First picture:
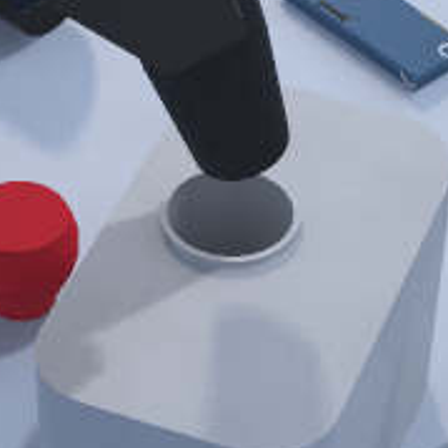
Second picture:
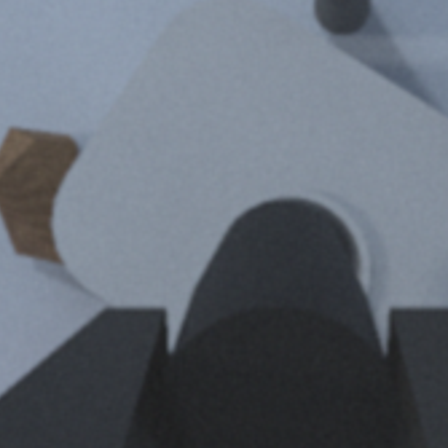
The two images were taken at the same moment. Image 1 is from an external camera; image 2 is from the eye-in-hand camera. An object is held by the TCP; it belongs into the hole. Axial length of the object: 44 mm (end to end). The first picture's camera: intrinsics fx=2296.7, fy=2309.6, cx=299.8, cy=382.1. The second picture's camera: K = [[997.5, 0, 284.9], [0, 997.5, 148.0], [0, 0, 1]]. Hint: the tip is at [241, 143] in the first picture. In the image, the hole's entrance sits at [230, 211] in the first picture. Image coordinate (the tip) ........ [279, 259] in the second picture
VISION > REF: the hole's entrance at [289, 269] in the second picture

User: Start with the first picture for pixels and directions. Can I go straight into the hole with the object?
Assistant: No. Tilt the object's rear end 16° right and 6° away from the camera, pivoting on its tip. Move the object 1.4 mm left and 1.1 mm toward the camera. Then guide it straight in.

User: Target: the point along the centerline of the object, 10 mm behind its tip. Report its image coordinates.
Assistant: [225, 99]

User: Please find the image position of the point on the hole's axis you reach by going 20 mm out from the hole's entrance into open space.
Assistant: [233, 117]

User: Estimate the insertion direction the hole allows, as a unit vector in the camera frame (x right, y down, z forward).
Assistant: [-0.05, 0.68, 0.73]

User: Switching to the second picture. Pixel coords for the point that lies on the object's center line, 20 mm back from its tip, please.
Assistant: [279, 317]

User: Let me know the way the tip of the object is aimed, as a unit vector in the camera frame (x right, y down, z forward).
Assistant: [0.00, -0.20, 0.98]

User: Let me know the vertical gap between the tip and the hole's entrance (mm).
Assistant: 13.7 mm

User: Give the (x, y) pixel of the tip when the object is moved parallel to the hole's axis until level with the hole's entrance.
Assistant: [283, 257]

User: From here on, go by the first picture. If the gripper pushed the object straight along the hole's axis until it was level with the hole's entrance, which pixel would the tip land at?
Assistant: [239, 207]
